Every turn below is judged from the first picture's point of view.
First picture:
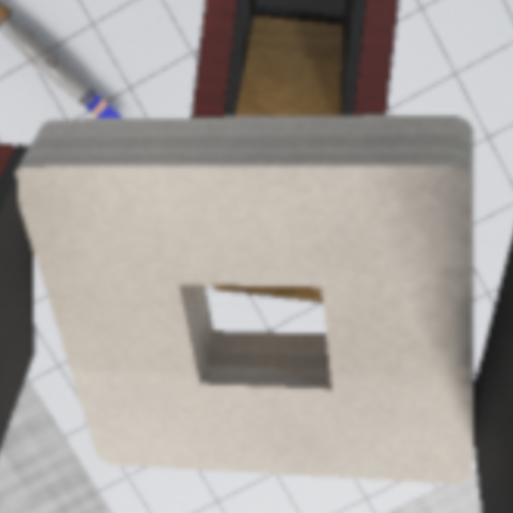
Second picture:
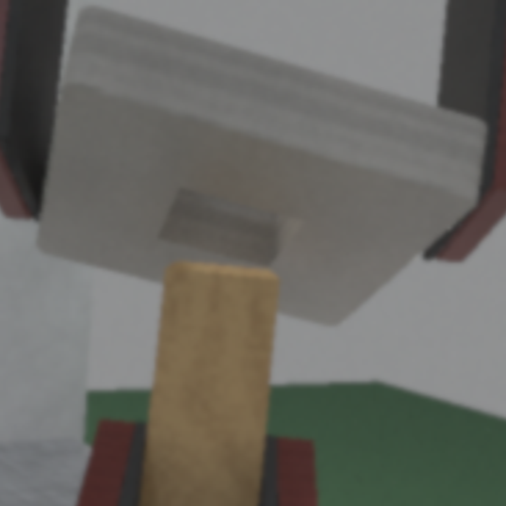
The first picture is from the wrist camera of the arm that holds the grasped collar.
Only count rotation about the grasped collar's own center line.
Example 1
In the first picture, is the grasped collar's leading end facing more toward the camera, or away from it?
away
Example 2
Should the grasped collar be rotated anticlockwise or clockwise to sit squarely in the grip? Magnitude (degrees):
clockwise, 11°
